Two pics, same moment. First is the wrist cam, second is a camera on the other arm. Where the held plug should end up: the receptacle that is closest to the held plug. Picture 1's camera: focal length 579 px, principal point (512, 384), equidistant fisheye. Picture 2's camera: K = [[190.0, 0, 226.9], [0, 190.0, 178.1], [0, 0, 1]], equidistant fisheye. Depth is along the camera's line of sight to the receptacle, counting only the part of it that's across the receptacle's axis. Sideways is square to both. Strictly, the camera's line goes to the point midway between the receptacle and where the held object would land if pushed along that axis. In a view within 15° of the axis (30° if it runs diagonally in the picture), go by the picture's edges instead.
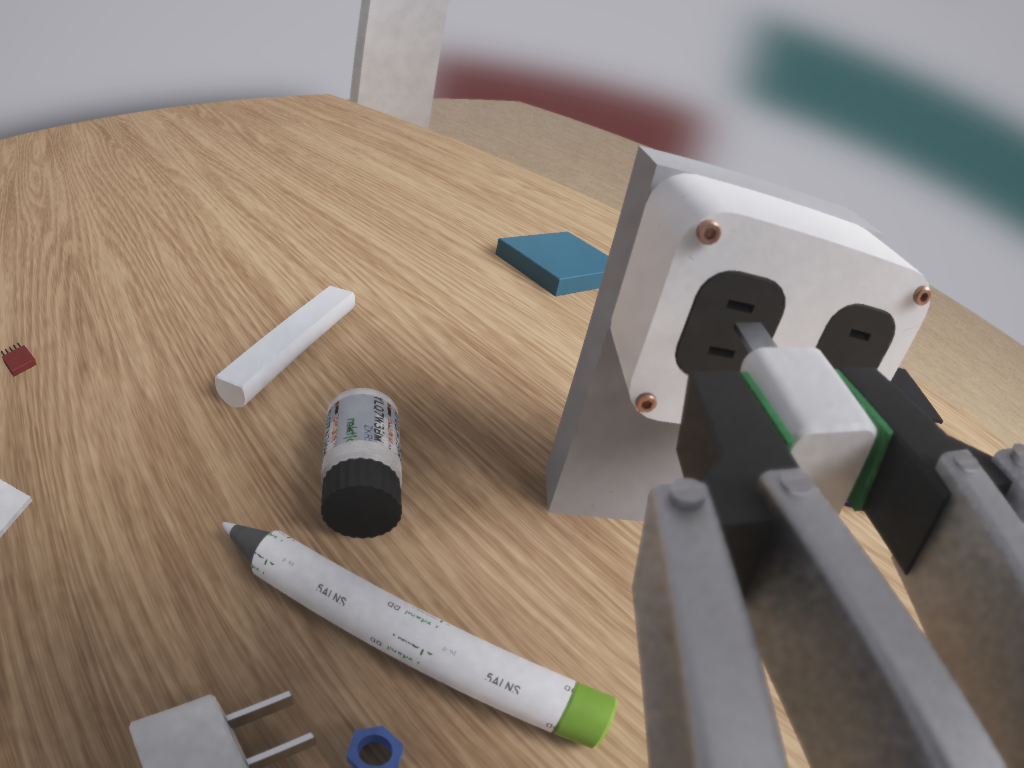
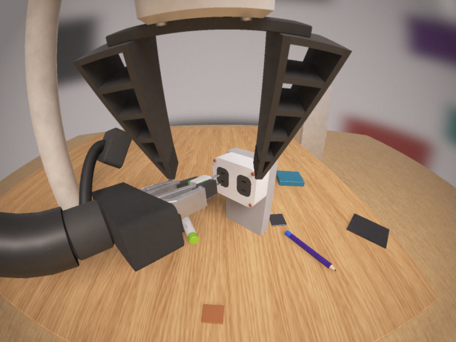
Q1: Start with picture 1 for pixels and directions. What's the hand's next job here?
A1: Roll the held plug 11.6° clockwise, as seen from its back end. Then slide it straight in.
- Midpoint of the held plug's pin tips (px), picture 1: (741, 349)
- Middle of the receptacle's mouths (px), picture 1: (730, 330)
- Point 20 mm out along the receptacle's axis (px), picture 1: (760, 379)
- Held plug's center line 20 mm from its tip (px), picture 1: (773, 403)
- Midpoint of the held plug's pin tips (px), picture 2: (218, 179)
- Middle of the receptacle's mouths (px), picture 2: (222, 177)
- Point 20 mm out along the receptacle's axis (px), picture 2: (212, 182)
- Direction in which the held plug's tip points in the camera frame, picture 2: [0.66, -0.33, 0.67]
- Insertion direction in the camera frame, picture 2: [0.66, -0.33, 0.67]
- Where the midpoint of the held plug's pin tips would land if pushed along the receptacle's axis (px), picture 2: (222, 177)
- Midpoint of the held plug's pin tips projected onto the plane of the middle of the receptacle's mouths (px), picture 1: (730, 331)
